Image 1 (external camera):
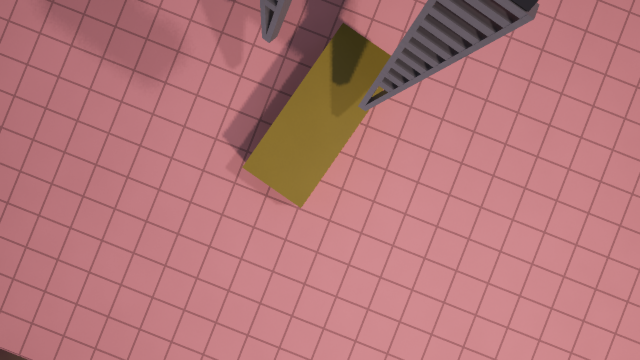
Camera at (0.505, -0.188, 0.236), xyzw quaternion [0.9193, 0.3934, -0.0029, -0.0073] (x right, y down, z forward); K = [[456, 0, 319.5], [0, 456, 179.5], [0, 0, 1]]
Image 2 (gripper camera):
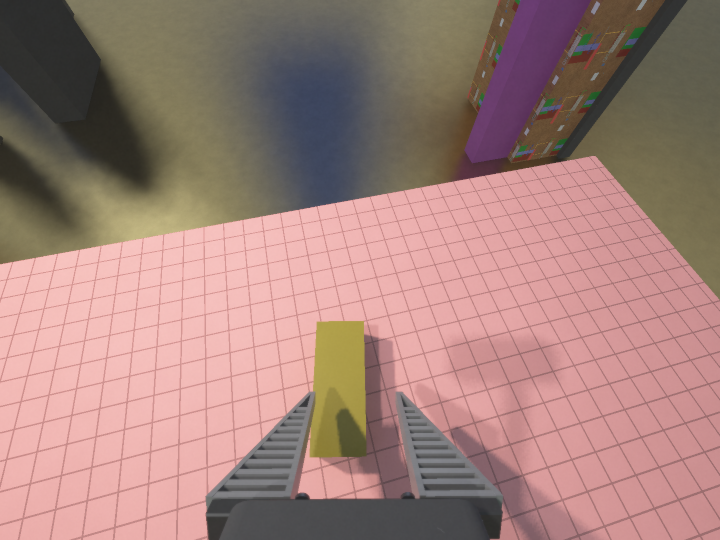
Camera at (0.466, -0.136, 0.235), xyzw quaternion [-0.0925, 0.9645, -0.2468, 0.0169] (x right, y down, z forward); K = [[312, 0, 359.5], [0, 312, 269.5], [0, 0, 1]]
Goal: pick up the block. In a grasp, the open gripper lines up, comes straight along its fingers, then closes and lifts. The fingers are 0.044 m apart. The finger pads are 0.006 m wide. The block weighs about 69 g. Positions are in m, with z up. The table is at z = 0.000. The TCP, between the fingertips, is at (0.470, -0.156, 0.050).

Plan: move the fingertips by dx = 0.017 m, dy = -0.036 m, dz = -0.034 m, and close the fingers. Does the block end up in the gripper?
Yes.

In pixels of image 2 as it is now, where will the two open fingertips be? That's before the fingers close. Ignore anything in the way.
(310, 343) and (372, 343)

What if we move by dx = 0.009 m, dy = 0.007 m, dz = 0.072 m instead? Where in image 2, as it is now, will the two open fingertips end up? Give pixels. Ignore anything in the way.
(260, 387) and (390, 387)

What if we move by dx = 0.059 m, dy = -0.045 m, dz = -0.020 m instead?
(251, 314) and (315, 314)

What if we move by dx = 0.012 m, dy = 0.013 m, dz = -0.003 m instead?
(288, 418) and (370, 418)

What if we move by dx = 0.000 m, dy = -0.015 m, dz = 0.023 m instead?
(317, 360) and (404, 360)

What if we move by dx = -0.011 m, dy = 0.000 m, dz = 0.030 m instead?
(331, 393) and (426, 393)
